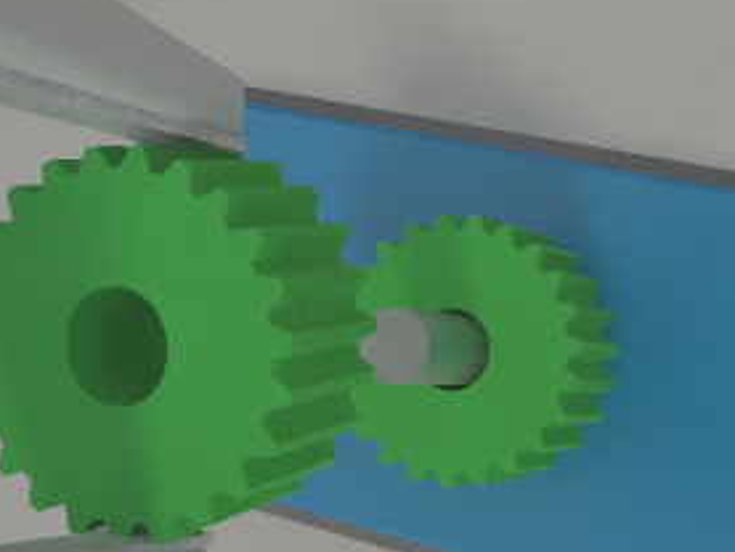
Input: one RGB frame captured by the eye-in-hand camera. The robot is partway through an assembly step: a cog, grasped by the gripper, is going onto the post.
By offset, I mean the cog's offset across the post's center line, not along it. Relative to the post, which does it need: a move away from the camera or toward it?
toward

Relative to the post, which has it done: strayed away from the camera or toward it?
away

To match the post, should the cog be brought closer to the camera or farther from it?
Closer

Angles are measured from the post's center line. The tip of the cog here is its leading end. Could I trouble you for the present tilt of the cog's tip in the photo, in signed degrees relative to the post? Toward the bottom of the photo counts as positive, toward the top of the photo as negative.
-8°
